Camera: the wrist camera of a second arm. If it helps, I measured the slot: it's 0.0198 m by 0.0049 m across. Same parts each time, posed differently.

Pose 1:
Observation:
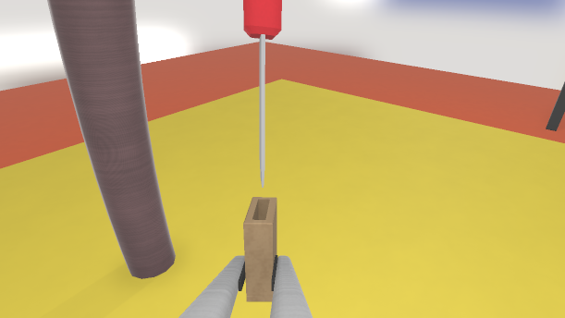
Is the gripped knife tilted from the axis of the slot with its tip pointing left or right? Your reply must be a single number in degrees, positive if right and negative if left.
-1
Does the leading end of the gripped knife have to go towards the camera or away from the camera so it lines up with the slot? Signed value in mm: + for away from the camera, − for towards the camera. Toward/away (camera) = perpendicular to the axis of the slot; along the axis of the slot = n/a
-2.9
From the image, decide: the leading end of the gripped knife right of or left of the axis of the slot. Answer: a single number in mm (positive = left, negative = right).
-0.3

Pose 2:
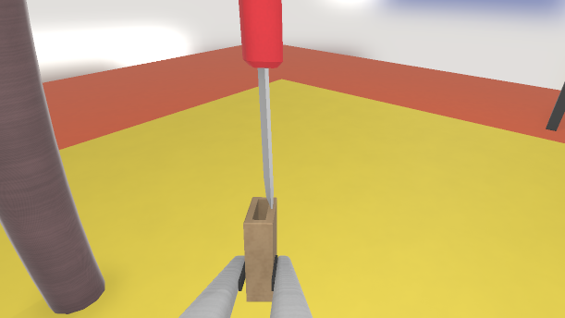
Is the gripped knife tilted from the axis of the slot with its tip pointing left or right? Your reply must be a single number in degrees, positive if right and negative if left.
2
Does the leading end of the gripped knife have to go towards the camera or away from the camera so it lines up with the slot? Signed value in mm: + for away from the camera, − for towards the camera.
-4.6
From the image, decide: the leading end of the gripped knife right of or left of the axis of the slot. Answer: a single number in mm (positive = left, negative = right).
-3.0

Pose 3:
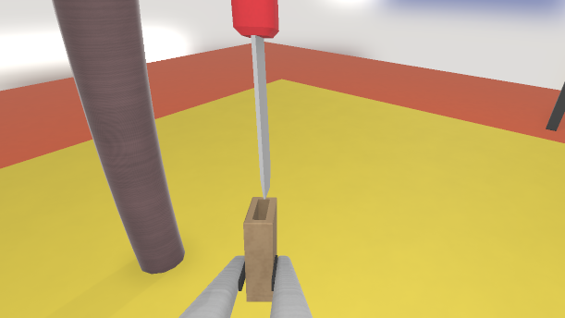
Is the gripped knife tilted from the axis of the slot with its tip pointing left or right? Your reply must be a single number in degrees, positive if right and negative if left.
2
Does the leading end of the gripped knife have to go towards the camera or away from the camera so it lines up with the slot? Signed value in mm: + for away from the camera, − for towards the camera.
6.3
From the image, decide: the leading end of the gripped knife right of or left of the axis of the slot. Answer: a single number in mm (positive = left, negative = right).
-2.1

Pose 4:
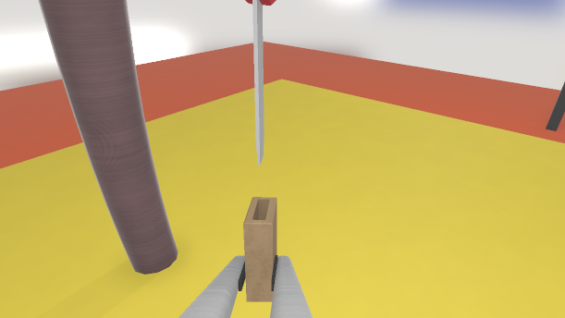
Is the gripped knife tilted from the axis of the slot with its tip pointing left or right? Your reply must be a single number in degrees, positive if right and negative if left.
0
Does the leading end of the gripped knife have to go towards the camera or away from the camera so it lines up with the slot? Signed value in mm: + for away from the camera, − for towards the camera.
0.0
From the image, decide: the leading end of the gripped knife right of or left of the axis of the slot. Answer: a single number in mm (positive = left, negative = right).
0.0

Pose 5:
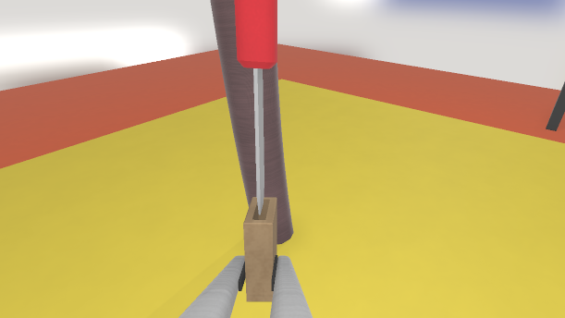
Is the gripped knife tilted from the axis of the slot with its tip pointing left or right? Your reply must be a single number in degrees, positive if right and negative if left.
0
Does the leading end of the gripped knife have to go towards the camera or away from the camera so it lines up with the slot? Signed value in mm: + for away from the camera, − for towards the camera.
-0.2
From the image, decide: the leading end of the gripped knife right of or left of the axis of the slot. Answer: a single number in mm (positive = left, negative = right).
0.2

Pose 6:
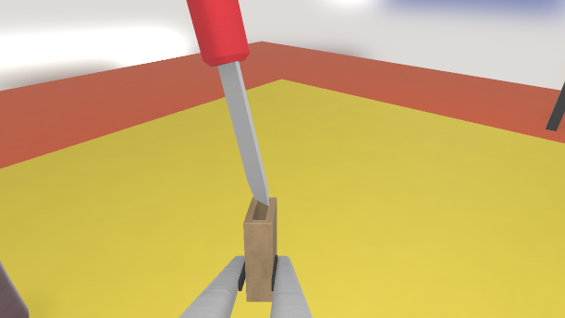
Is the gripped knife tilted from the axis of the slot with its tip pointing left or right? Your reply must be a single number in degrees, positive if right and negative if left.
12
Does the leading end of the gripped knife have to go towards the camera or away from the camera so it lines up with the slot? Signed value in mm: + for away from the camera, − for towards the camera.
-2.5
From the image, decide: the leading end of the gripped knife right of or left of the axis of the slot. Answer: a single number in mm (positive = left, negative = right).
0.0
